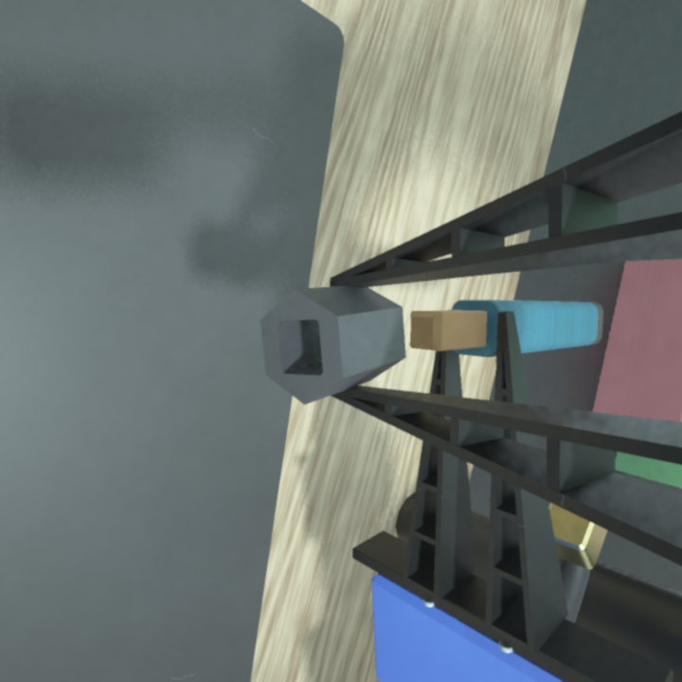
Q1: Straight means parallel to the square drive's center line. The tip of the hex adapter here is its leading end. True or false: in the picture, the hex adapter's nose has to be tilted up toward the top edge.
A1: False
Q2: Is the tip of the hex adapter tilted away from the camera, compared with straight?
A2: Yes
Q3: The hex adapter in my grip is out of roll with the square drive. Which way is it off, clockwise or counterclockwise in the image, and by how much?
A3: Counterclockwise, by 3.4°.
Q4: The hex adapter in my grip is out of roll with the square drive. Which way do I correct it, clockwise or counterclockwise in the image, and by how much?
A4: Clockwise, by 3.4°.
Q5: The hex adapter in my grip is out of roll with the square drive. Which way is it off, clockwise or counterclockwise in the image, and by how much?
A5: Counterclockwise, by 3.4°.
